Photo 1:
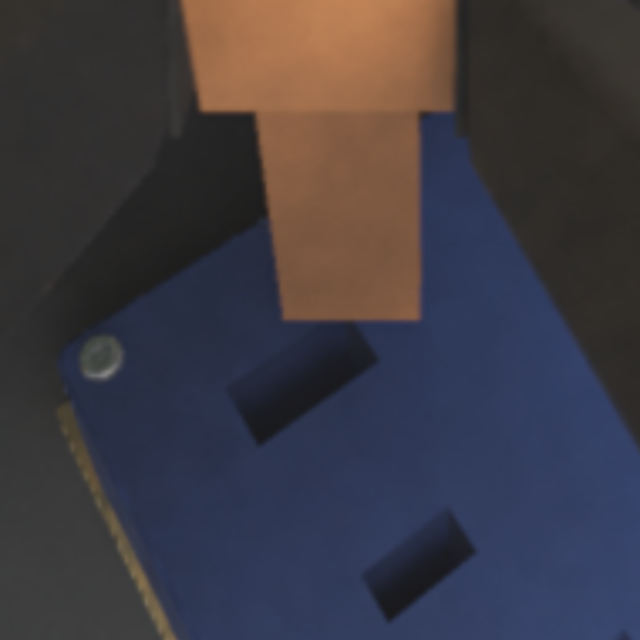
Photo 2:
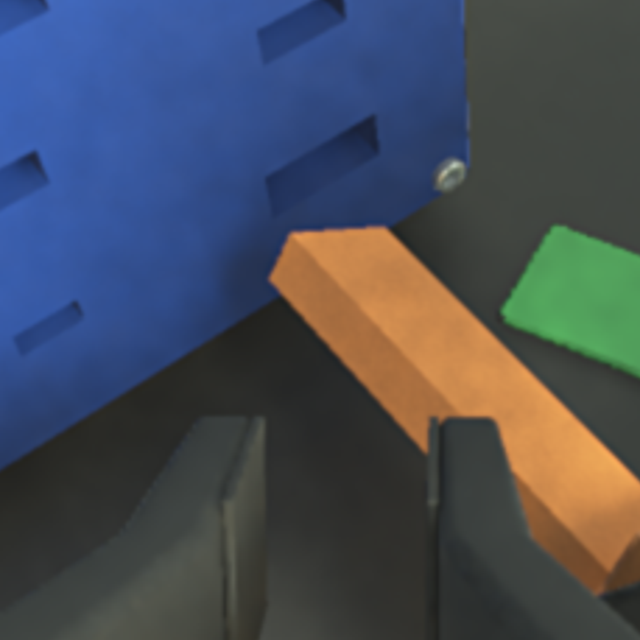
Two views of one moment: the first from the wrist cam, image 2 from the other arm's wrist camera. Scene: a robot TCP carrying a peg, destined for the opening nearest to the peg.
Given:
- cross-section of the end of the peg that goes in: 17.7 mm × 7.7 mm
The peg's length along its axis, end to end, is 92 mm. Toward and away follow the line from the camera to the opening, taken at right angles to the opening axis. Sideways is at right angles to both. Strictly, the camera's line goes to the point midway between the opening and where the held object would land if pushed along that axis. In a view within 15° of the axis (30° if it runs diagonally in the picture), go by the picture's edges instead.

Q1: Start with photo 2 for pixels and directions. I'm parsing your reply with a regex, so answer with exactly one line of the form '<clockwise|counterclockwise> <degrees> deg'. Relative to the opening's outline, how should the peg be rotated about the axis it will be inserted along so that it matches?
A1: counterclockwise 35 deg
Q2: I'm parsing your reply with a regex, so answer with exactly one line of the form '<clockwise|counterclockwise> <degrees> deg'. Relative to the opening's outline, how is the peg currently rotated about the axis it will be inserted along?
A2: clockwise 35 deg
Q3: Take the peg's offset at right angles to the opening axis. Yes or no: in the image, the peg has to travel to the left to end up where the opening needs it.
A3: No
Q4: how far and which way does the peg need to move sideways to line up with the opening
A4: 8.1 mm right
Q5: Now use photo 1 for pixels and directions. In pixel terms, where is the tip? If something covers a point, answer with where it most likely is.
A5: (353, 294)
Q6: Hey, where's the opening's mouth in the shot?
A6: (302, 374)
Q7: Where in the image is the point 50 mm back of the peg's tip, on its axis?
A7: (338, 84)
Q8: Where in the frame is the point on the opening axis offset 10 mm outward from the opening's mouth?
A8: (298, 341)
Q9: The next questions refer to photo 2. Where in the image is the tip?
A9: (324, 247)
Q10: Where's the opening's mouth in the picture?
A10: (324, 165)
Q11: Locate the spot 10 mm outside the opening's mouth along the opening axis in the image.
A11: (364, 206)
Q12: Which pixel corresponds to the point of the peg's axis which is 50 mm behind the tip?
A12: (563, 500)
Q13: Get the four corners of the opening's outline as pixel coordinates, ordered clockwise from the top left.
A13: (264, 177), (375, 113), (379, 154), (273, 218)
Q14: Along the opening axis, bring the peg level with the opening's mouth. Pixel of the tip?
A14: (274, 195)
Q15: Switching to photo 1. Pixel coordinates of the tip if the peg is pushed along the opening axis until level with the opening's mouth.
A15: (356, 336)
